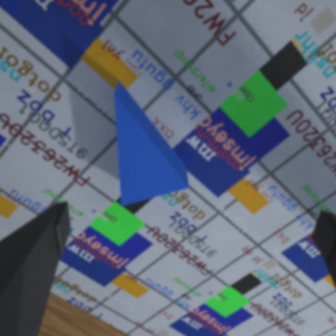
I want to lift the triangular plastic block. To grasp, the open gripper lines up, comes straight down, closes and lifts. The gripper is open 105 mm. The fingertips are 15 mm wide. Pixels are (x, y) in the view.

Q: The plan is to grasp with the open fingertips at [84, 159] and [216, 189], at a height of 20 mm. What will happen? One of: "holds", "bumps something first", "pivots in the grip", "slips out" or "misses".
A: holds
